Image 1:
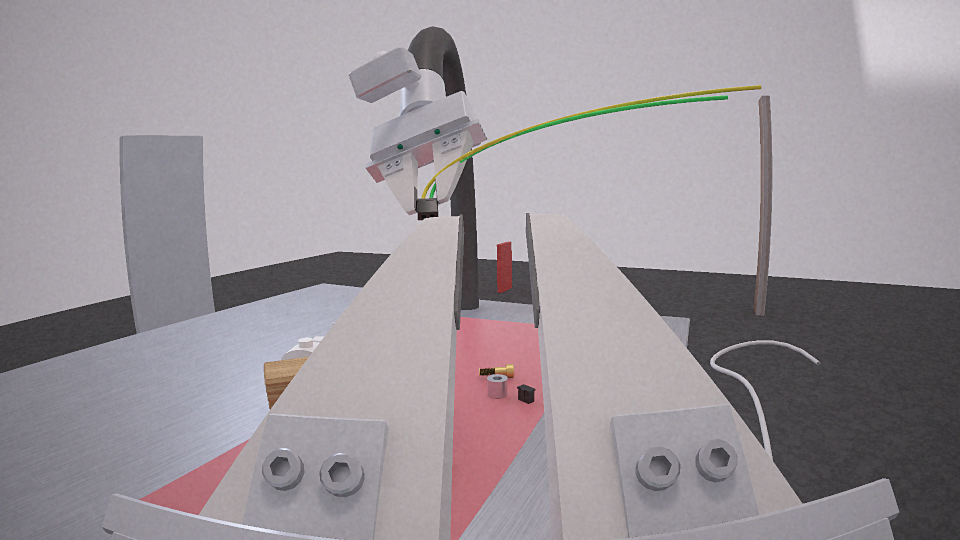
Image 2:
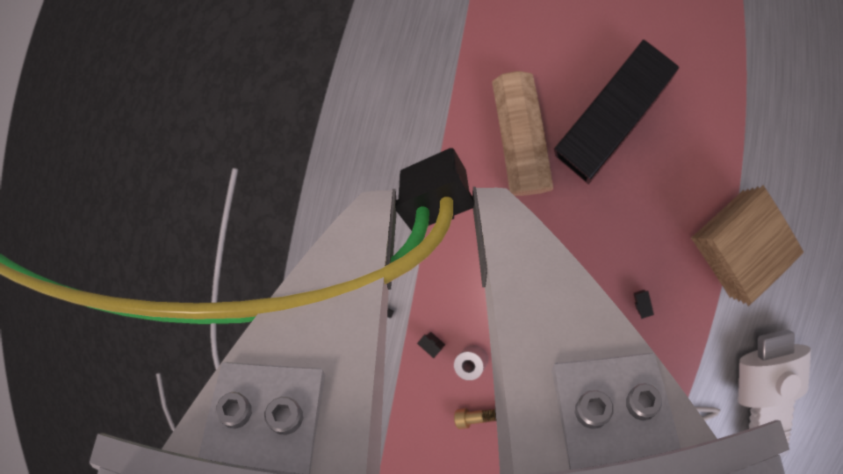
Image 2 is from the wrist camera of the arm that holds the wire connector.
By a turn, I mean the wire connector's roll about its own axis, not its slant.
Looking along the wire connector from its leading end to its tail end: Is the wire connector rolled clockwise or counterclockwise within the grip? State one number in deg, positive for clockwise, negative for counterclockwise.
26
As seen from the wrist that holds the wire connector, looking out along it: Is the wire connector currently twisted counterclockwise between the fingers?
Yes
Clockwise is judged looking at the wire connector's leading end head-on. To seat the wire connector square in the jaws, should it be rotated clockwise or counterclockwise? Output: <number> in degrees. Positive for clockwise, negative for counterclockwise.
-26
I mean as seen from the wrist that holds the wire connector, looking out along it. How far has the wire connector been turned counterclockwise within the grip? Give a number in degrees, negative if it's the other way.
26
